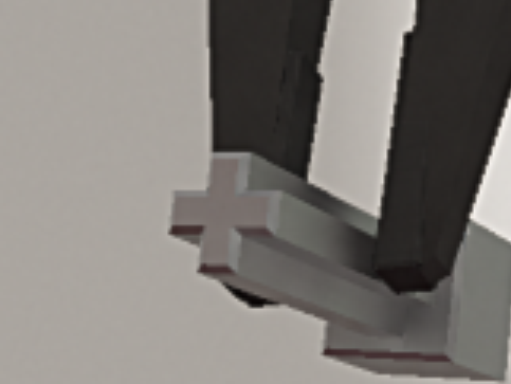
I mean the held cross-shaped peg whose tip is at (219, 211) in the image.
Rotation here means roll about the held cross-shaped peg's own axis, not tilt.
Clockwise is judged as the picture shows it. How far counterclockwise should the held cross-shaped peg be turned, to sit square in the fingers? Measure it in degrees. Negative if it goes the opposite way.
7
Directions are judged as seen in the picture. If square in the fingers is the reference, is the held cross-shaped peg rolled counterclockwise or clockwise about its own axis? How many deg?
clockwise, 7°
